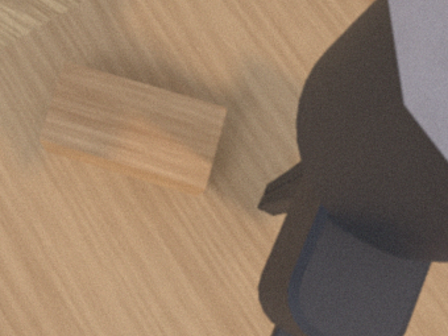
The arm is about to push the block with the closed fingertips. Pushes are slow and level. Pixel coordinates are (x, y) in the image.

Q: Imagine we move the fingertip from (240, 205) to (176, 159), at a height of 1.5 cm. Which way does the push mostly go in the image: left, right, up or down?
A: left

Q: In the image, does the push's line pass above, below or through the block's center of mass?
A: Through it

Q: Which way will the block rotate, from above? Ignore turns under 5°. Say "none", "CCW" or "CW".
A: none
